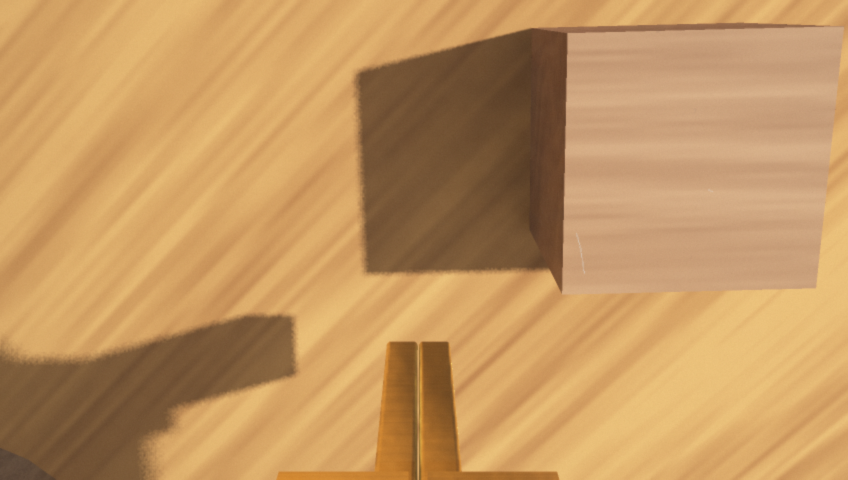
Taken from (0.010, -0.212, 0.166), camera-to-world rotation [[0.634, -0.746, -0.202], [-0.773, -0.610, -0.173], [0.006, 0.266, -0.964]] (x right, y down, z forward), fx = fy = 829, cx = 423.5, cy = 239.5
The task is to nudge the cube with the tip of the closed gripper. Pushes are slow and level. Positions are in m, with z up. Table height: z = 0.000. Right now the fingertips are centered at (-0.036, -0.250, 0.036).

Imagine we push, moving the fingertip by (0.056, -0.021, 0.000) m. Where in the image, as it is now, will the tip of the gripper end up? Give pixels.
(741, 204)

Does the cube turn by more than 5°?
Yes.
